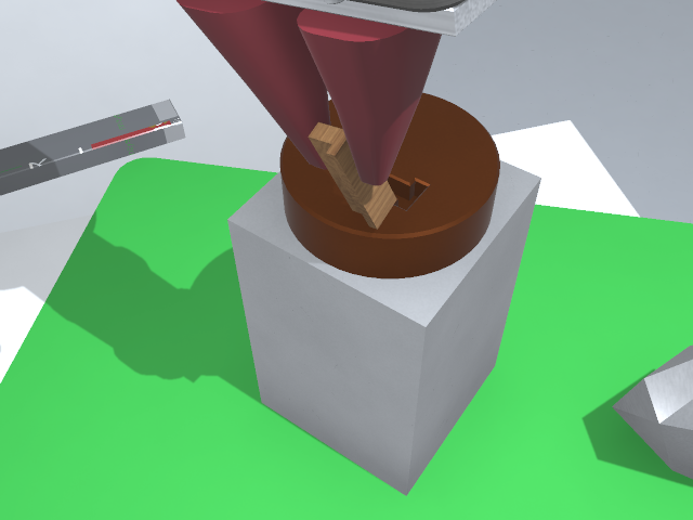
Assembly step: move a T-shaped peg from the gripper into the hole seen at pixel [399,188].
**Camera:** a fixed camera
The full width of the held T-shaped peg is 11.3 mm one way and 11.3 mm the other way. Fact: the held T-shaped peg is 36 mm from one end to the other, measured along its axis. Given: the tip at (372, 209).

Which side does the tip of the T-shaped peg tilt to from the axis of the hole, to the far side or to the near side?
far side

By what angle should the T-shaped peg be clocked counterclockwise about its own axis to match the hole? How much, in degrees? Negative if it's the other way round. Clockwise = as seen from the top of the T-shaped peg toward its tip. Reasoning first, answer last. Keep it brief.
Across its tip, its midline runs from (362, 224) to (381, 195)
Matched to the hole, that would run from (362, 224) to (381, 195)
So it's rolled about 0°
Final answer: 0

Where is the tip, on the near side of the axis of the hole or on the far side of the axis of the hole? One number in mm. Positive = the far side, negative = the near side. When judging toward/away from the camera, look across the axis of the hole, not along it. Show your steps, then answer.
Tip at (372, 209), hole at (399, 188)
Gap along the axis ≈ 5.3 mm
Pushed straight in, it lands at (372, 221)
Its miss has a component of 34.1 px to the near side
Scale that way ≈ 2.31 px/mm
Offset = 34.1 / 2.31 = 14.8 mm
Final answer: -14.8

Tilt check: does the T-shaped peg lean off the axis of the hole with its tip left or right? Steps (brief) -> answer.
Tip at (372, 209)
30 mm back along its center line: (337, 147)
If it were straight, that would be at (373, 132)
The difference has a component of 36.0 px left
At about 3.72 px/mm, that's 36.0 / 3.72 = 9.7 mm
Its top leans asin(9.7 / 30) = 19° that way, so its tip points right
Final answer: right

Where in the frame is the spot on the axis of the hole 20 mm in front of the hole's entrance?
(402, 140)

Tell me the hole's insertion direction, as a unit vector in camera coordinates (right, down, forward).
[0.01, 0.65, 0.76]

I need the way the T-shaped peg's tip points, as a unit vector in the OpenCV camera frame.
[0.34, 0.51, 0.79]

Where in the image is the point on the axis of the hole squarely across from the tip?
(400, 176)

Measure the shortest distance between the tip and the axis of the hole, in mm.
16.8 mm
